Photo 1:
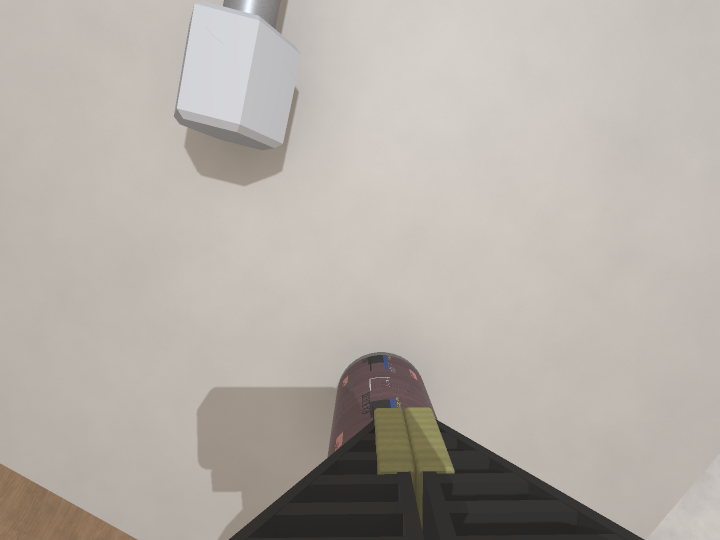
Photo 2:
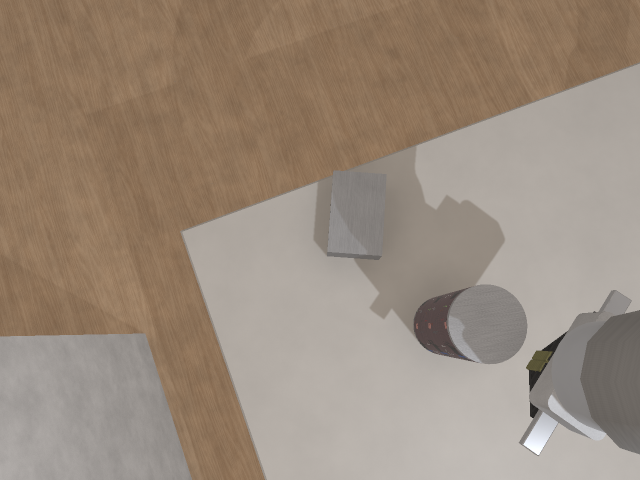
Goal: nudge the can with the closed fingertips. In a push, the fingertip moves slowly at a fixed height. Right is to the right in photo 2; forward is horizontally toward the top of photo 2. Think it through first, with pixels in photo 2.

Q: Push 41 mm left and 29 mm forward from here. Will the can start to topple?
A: Center of mass: [461, 324]
Path: [539, 364] to [478, 322]
The push is 118 mm up, and the edge of the base is 26 mm past the center of mass.
Tipping takes table friction over about 0.2, and most tables have more.
Answer: Yes
